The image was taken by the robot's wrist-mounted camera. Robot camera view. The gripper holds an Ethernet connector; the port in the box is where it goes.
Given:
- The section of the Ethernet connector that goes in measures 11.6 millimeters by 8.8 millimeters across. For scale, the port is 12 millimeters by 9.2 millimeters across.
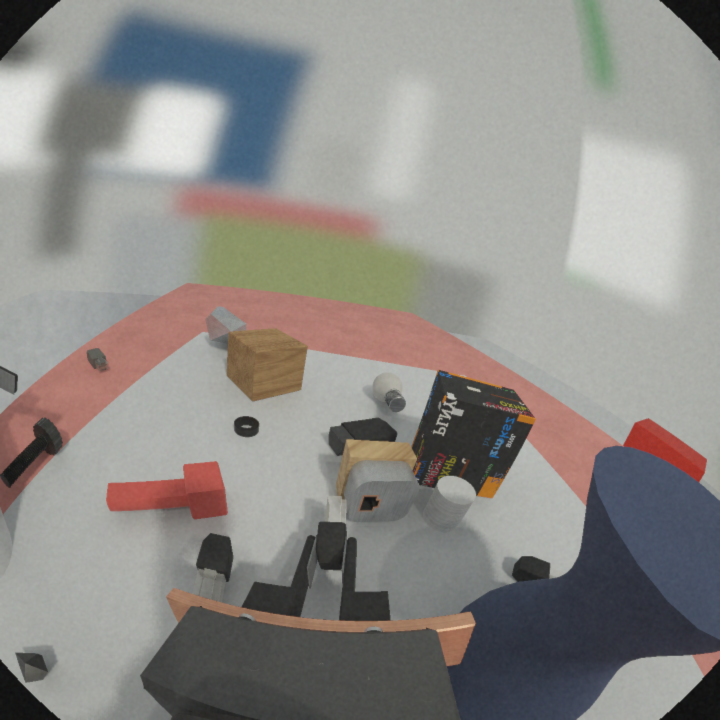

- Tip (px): (335, 501)
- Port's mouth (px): (368, 503)
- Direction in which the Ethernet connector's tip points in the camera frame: [0.01, -0.52, 0.85]
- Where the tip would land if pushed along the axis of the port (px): (334, 496)
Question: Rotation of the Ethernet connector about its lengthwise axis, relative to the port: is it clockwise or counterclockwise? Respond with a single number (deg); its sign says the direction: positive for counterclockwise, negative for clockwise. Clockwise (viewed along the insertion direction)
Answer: 14
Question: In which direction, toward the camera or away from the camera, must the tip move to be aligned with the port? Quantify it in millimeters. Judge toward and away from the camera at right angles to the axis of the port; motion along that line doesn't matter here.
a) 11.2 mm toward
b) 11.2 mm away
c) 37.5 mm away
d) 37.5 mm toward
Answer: b
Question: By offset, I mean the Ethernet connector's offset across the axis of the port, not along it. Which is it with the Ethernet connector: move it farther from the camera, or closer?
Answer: Move it farther from the camera, 11.2 mm.
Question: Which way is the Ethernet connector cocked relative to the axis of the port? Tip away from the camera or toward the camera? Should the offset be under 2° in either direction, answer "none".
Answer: Toward
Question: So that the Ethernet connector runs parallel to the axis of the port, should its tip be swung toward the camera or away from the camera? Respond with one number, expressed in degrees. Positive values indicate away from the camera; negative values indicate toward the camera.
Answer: 9
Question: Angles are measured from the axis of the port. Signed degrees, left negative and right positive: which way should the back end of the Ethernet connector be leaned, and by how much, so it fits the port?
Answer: +12°
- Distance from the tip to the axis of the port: 19.7 mm
